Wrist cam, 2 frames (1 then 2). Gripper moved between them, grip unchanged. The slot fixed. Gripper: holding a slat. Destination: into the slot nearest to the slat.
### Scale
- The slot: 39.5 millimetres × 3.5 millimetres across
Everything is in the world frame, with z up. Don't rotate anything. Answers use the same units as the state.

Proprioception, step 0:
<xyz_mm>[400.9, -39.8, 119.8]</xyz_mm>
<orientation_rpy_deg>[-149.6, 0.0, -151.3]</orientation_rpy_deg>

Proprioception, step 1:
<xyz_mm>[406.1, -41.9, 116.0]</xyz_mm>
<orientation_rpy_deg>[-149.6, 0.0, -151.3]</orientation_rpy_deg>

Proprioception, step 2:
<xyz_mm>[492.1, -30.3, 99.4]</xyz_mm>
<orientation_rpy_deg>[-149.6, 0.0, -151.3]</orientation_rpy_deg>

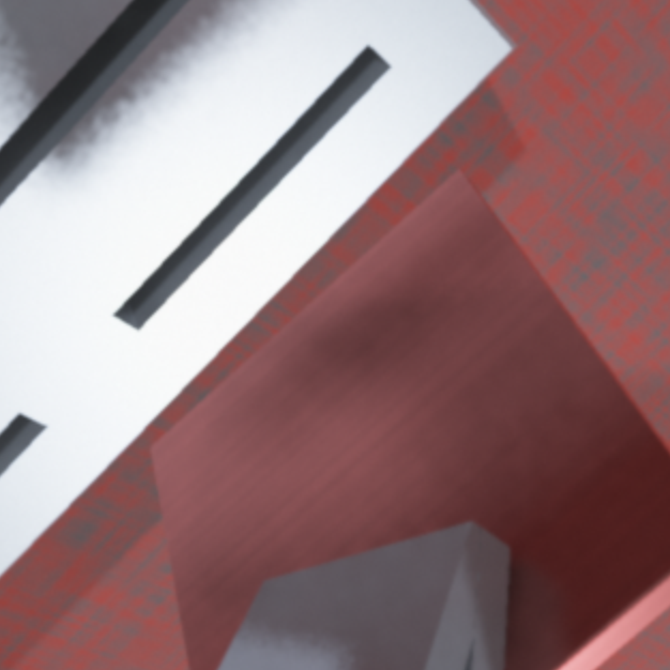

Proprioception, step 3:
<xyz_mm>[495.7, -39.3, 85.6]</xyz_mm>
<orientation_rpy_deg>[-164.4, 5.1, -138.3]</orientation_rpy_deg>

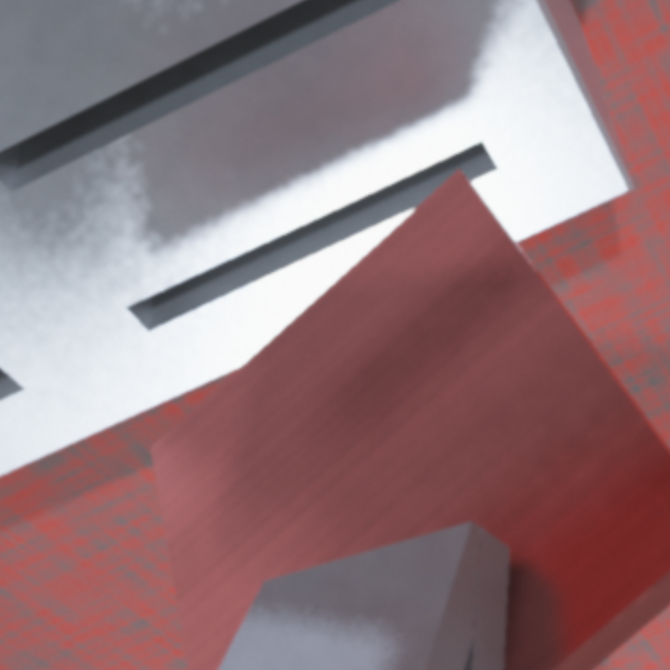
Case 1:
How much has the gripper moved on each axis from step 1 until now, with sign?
[89.6, 2.6, -30.4]

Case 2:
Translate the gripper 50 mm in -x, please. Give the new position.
[445.7, -39.3, 85.6]
